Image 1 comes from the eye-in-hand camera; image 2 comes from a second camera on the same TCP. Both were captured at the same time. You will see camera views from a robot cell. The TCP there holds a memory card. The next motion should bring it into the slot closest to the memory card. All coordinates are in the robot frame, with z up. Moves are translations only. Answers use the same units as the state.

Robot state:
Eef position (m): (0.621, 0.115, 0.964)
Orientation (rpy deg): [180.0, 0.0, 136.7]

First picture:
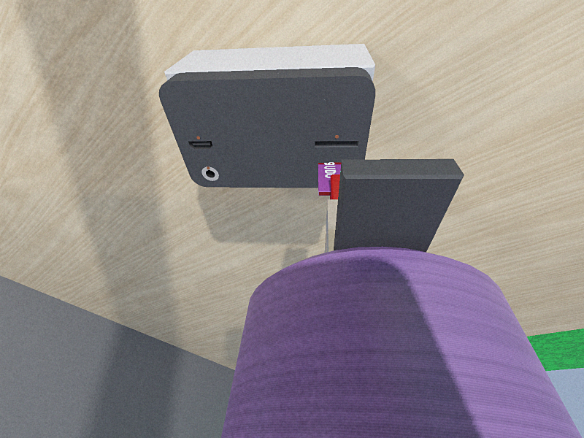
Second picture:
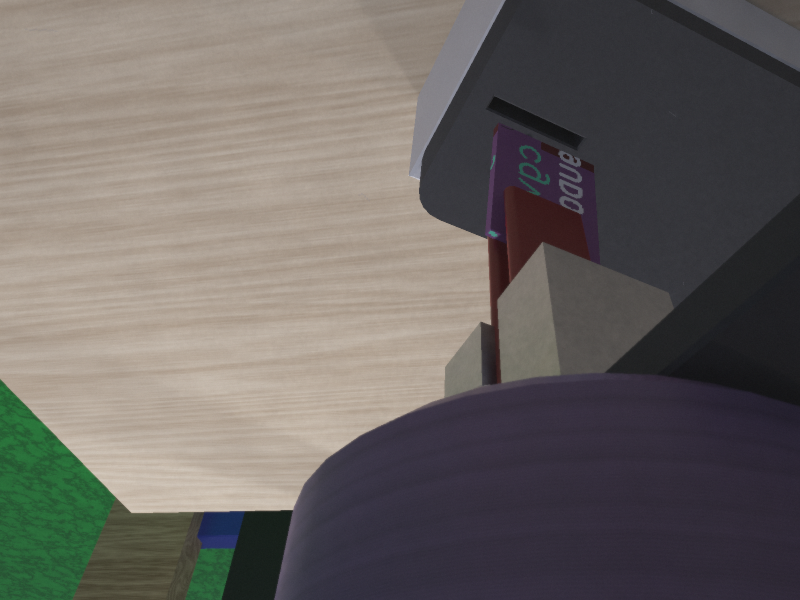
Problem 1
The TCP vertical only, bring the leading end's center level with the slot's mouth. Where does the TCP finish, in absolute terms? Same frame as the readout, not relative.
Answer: (0.621, 0.115, 0.948)
